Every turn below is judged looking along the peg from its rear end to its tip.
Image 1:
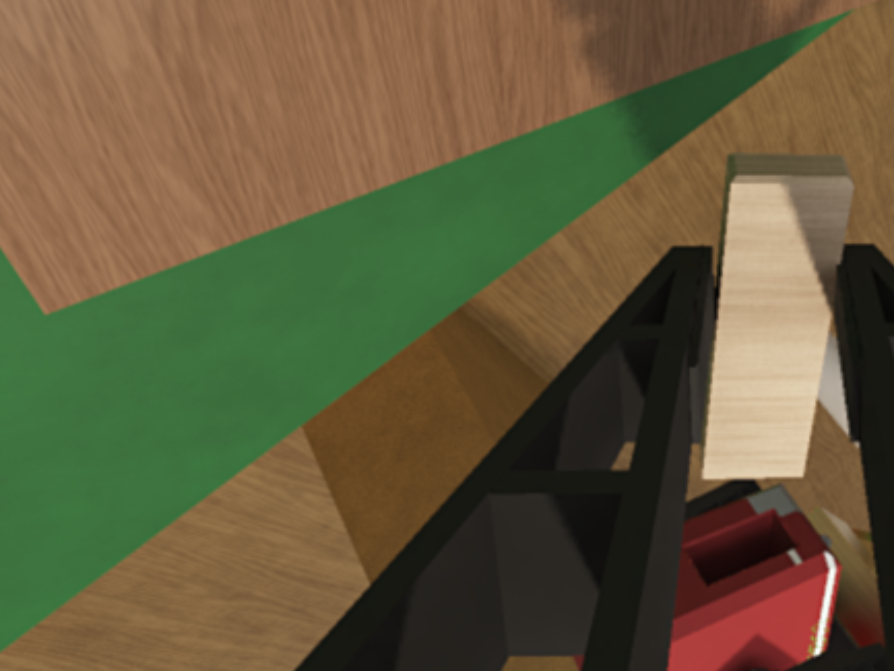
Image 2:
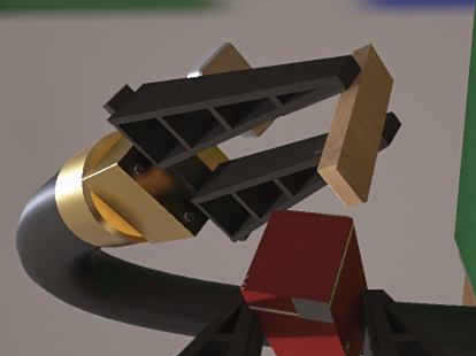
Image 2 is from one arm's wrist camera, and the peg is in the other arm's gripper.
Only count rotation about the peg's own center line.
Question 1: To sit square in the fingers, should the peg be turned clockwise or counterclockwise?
clockwise
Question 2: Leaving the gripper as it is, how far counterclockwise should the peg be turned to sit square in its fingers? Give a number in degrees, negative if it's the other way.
-6
